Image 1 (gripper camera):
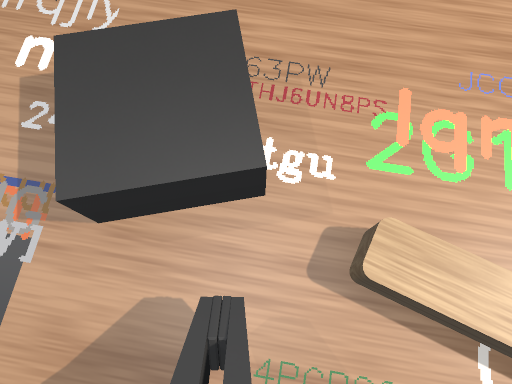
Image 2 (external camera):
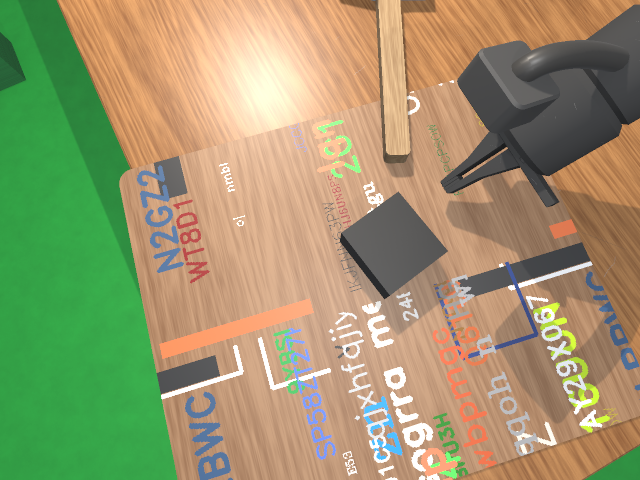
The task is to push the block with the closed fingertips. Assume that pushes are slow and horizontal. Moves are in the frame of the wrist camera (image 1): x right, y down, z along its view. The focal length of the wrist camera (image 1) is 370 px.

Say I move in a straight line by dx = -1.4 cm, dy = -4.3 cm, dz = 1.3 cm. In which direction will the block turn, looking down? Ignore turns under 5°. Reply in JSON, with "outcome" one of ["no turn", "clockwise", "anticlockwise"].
{"outcome": "no turn"}

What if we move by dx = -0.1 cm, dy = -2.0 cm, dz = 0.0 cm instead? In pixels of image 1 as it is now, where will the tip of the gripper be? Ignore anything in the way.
(220, 241)

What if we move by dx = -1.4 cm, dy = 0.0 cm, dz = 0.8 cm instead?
(179, 302)

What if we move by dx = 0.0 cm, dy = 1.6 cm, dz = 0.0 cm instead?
(223, 369)

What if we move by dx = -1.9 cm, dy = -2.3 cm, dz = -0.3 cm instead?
(152, 230)

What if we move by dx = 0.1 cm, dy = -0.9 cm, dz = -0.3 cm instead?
(225, 281)
